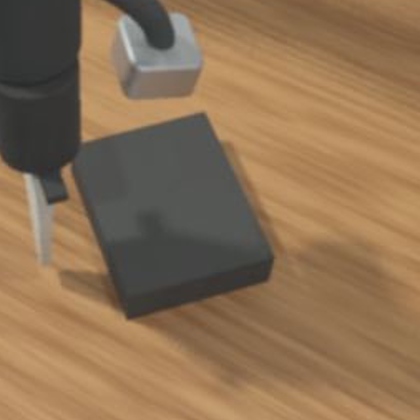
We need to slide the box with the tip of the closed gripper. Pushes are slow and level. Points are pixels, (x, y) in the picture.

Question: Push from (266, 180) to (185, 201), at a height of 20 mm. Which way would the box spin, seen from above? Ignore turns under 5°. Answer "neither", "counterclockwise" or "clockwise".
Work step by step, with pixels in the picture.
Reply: In the picture, it goes mostly left.
The center of mass is at (167, 212). Projected to the push's height, it's at (167, 206).
The push's line passes through the center of mass.
Pushing left, through the center of mass, slides it with almost no turn.
Answer: neither
